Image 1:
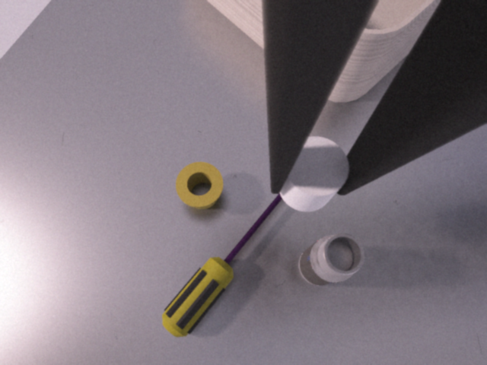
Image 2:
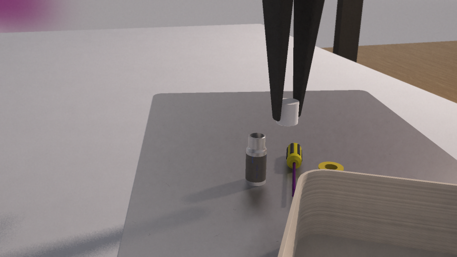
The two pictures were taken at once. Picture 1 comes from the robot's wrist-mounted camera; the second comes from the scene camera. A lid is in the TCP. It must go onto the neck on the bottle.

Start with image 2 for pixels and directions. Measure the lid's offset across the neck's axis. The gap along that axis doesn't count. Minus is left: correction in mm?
-27.8 mm
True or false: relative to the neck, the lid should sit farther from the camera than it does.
True
